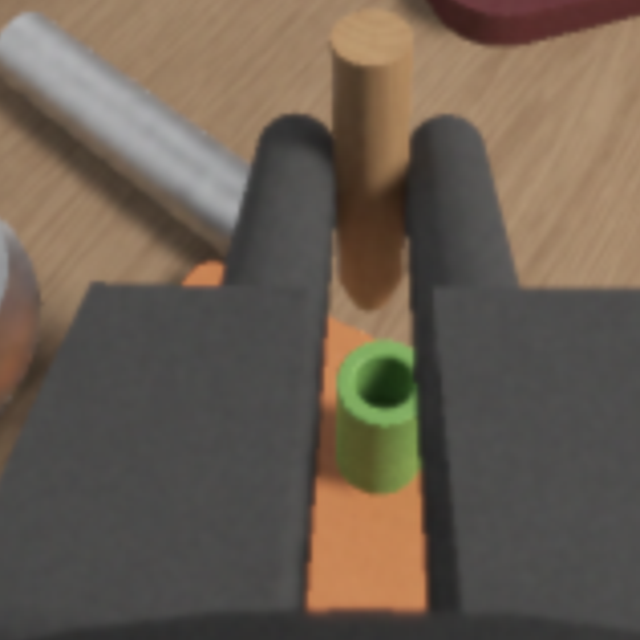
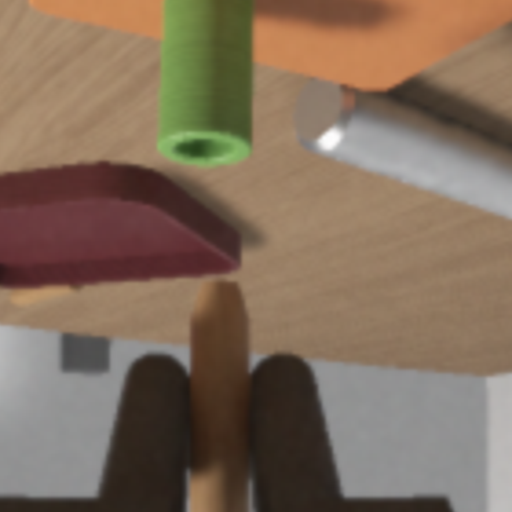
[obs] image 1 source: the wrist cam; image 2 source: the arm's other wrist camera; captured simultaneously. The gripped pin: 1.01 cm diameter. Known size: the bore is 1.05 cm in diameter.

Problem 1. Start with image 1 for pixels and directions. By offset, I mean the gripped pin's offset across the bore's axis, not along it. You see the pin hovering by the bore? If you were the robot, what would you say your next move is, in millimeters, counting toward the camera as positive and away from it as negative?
+3 mm
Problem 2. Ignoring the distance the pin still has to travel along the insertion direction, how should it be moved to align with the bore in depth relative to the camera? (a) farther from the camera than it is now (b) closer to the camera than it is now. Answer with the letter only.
b
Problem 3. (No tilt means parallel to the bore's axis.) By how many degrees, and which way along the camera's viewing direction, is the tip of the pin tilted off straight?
2.9° toward the camera
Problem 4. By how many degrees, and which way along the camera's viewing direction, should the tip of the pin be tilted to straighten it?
2.9° away from the camera
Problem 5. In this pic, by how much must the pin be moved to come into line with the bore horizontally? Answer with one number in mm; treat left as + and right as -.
-3 mm
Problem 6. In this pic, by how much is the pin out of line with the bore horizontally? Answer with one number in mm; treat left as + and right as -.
+3 mm
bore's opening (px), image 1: (384, 380)
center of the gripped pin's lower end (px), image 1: (369, 294)
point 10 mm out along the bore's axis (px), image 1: (385, 352)
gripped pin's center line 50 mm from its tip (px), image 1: (371, 59)
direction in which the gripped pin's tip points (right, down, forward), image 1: [-0.01, 0.69, 0.72]
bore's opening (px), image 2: (205, 150)
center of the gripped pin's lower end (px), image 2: (220, 283)
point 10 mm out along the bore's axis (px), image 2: (203, 205)
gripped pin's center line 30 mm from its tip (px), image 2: (220, 459)
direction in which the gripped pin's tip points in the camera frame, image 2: [0.00, -0.98, 0.18]
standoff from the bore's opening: 0.023 m
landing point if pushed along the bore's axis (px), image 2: (222, 157)
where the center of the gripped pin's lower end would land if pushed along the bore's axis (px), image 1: (366, 364)
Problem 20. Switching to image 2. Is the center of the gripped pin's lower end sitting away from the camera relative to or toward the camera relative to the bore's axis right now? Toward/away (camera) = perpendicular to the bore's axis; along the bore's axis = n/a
away
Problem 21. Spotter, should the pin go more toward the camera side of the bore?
Yes
